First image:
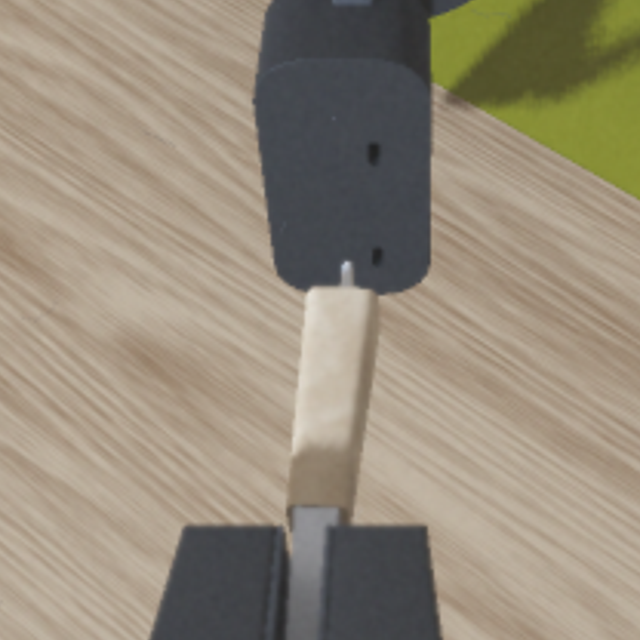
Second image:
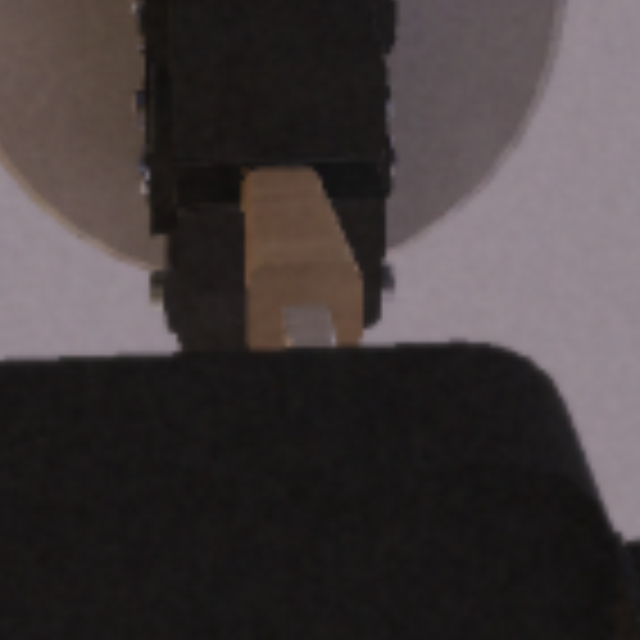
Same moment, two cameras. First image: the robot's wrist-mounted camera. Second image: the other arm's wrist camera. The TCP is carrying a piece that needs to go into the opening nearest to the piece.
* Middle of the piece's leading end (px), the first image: (349, 268)
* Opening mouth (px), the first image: (373, 154)
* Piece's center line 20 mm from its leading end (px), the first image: (332, 410)
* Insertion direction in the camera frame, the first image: [-0.02, -0.69, 0.72]
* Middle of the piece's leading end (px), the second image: (311, 344)
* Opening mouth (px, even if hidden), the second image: (316, 450)
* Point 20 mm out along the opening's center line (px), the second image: (299, 320)
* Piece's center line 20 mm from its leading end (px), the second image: (292, 252)
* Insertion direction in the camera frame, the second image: [0.02, 0.47, -0.88]
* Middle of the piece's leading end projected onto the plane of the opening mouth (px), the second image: (331, 482)
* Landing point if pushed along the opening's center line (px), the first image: (355, 149)
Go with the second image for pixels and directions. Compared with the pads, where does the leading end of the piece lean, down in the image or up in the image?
Up
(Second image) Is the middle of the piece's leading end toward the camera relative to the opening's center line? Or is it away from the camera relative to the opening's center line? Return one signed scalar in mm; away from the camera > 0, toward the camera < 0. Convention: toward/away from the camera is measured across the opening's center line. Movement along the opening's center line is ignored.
3
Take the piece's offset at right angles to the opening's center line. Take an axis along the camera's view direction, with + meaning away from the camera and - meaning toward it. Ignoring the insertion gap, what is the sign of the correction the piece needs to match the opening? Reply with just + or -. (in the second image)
-
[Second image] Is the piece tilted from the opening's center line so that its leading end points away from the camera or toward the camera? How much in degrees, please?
3° toward
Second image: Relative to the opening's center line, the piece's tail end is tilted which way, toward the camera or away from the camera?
Away
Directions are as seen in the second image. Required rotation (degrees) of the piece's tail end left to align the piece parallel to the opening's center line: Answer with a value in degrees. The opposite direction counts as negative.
-1
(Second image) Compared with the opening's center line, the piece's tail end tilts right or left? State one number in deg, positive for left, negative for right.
1
